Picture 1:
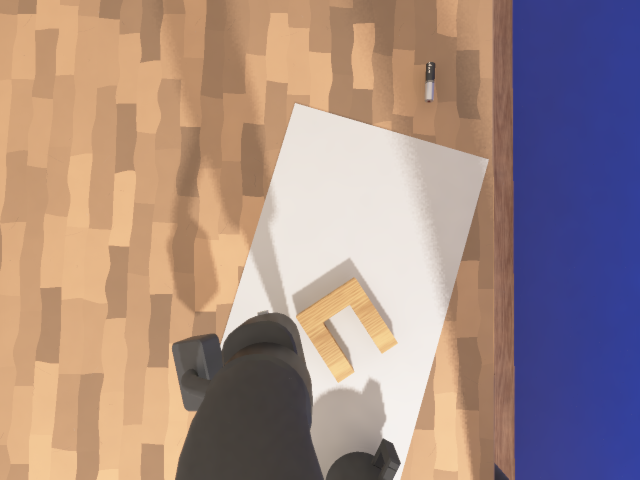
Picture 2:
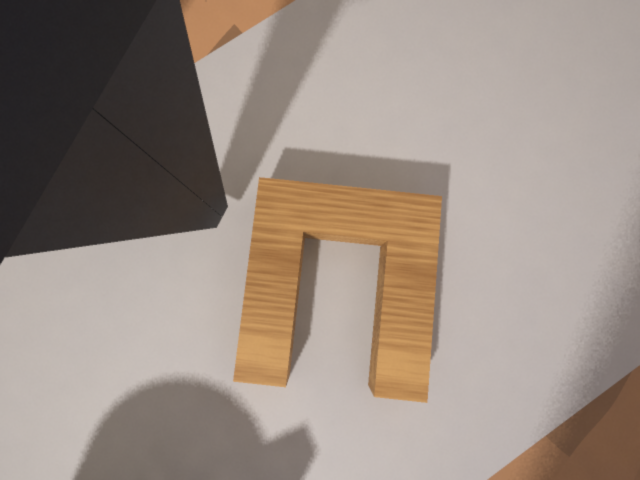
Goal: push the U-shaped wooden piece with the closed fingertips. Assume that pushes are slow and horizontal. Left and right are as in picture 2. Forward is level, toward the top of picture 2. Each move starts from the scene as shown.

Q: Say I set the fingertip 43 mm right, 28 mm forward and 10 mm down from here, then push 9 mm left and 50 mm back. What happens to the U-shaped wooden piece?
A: It slides, and turns counterclockwise by about 25° (seen from above).

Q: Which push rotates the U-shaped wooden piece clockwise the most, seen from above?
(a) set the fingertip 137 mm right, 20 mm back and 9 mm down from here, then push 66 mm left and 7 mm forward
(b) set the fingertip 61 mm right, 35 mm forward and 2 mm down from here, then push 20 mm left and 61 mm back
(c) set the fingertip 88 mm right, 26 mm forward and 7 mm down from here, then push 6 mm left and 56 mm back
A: (c)

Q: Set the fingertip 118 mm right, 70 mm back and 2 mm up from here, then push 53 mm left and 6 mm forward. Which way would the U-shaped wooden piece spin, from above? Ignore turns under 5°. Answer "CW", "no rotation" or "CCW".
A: CW

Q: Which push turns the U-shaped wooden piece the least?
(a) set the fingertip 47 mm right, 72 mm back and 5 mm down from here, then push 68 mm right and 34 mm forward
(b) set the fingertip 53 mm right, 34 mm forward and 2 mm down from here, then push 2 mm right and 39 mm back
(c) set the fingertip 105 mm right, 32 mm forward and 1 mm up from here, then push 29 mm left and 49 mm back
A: (b)

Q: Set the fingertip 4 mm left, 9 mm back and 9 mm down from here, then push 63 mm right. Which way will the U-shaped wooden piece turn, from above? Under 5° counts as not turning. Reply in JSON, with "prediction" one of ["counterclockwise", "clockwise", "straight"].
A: {"prediction": "clockwise"}

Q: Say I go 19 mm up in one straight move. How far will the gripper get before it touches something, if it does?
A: All the way
